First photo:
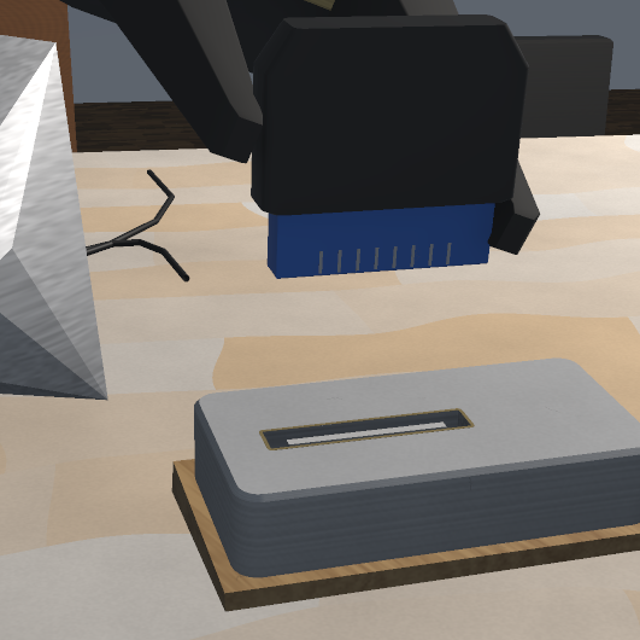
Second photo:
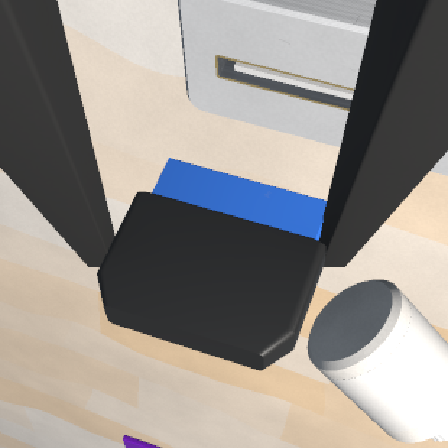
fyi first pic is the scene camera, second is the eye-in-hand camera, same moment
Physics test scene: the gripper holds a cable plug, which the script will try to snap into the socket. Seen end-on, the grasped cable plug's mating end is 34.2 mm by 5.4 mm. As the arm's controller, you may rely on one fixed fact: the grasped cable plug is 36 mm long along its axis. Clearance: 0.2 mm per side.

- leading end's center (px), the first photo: (378, 265)
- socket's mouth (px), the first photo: (367, 428)
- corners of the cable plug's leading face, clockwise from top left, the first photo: (266, 266), (474, 251), (488, 264), (276, 279)
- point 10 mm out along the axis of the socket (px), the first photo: (371, 374)
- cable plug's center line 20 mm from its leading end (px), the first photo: (387, 137)
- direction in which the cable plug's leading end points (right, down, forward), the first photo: [-0.04, 0.87, 0.48]
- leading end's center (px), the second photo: (248, 186)
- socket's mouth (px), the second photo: (292, 85)
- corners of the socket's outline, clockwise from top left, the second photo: (217, 56), (370, 95), (367, 113), (218, 75)
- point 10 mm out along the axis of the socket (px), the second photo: (277, 119)
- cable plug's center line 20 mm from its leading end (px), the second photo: (213, 266)
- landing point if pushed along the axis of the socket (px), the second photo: (292, 85)
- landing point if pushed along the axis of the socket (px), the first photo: (368, 428)
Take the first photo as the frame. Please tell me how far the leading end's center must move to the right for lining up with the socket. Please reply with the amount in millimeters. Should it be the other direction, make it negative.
0
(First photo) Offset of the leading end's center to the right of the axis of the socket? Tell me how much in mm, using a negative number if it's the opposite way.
0
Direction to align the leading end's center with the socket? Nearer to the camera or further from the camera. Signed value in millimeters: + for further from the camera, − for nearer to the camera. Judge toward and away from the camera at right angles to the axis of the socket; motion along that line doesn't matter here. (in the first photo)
0
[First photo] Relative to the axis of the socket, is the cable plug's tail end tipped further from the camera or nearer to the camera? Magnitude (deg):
0 degrees
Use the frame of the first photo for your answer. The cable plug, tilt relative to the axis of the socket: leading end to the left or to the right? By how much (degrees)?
0 degrees
